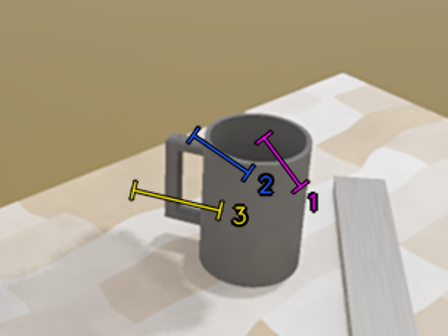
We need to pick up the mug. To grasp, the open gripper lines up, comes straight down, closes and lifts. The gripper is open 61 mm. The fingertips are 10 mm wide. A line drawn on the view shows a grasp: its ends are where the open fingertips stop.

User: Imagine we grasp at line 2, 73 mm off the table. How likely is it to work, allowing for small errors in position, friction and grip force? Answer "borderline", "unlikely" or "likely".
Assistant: likely
